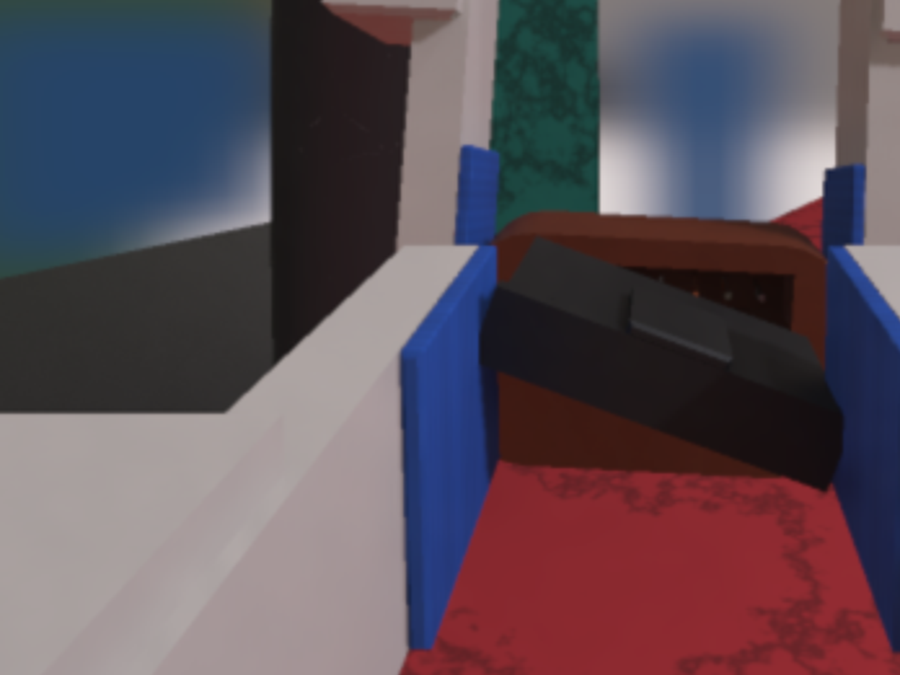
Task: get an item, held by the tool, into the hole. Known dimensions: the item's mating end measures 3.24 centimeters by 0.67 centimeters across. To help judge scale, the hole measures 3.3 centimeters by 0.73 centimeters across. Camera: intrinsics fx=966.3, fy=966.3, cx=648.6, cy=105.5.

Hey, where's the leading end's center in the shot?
(661,313)
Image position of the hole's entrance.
(662,296)
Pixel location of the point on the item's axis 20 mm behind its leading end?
(662,376)
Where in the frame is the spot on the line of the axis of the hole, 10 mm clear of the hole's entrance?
(663,319)
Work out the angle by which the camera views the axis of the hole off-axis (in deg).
15°
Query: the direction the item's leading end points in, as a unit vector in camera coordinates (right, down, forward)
[0.01, -0.08, 1.00]
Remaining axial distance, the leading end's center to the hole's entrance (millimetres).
13.4 mm
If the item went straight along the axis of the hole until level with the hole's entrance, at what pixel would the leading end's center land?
(661,283)
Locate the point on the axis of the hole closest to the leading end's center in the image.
(663,328)
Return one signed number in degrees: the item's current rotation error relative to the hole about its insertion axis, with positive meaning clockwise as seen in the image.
18
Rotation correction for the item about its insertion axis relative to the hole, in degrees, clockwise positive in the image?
-18
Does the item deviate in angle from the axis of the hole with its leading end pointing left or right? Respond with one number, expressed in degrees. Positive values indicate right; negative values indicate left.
0
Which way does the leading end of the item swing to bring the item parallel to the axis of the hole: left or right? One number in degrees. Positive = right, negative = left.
0
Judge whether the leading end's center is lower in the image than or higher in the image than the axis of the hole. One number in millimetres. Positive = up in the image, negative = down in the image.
1.7
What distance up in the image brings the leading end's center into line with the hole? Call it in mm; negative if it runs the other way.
-1.7
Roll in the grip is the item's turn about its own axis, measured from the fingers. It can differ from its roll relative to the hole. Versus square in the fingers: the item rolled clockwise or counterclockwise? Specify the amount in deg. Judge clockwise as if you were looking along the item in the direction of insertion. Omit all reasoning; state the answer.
Clockwise, 21°
